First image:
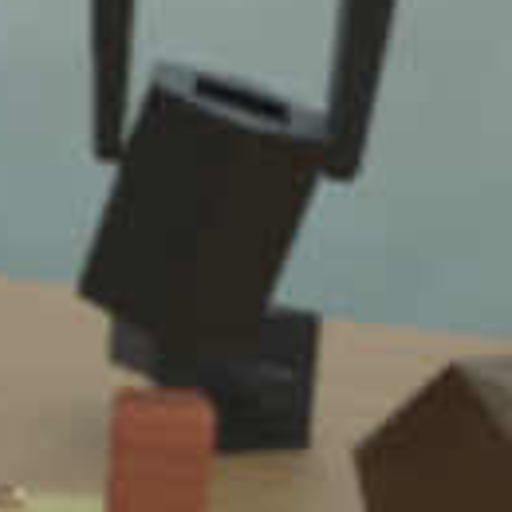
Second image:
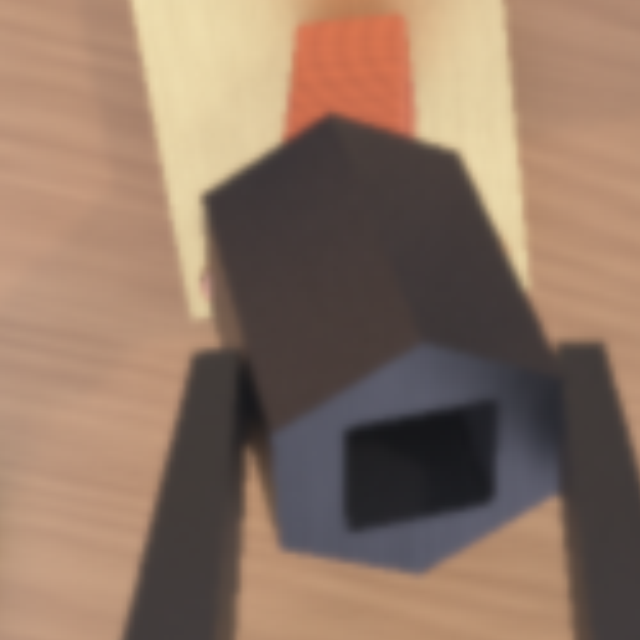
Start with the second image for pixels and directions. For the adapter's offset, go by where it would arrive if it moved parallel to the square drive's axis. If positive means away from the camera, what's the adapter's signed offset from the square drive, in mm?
-5.3 mm

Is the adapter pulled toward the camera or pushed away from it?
pulled

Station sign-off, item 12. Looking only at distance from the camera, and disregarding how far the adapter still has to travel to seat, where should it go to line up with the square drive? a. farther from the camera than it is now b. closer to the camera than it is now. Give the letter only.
a

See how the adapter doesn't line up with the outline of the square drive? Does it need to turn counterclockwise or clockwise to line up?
counterclockwise

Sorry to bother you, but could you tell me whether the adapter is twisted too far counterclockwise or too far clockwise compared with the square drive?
Clockwise

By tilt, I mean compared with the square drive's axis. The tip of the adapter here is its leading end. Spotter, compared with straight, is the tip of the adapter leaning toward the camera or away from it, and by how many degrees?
Toward the camera, 10°

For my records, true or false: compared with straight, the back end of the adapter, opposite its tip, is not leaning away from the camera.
False

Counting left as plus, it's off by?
1.5 mm

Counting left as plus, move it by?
-1.5 mm

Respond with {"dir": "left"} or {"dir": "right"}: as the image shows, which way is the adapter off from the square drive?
{"dir": "left"}

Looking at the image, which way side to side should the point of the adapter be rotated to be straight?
Right

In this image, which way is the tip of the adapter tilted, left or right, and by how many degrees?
Left, 16 degrees

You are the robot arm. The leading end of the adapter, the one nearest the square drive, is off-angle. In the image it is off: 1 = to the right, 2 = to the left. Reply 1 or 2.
2
